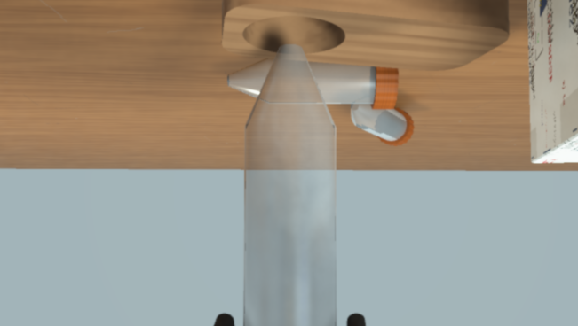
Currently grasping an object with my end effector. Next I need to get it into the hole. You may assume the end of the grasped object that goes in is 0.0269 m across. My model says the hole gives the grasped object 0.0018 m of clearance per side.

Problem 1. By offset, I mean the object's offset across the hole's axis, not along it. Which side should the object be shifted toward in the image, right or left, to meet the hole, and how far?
Right, 1.1 mm
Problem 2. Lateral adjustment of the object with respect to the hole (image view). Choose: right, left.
Right
